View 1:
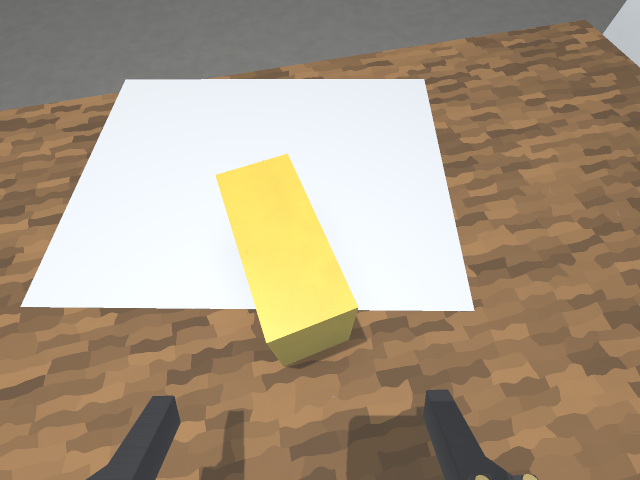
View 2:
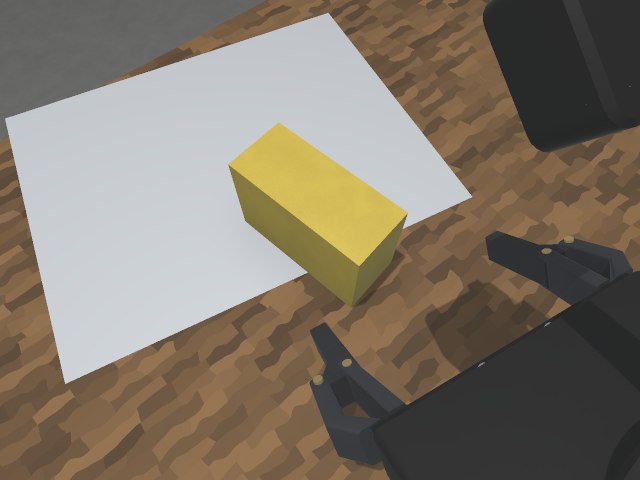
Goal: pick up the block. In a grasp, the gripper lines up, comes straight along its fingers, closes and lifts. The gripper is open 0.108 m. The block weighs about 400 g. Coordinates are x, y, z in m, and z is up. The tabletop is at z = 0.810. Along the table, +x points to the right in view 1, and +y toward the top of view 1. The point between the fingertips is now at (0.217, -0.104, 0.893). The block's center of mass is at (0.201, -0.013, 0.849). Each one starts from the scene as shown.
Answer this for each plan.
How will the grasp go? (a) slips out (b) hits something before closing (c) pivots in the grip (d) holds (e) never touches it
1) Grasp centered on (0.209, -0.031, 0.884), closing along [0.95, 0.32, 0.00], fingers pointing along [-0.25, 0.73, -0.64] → d
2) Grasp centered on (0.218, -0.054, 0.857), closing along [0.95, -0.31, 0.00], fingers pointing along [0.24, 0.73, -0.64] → a
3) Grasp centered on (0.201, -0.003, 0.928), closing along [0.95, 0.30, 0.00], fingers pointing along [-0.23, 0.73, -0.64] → e
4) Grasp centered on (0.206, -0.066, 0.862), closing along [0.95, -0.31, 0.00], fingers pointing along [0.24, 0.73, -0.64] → a
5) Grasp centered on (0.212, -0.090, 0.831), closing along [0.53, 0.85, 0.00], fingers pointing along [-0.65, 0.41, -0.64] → b
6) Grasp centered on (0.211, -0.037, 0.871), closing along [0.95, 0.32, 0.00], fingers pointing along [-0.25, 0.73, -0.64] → d
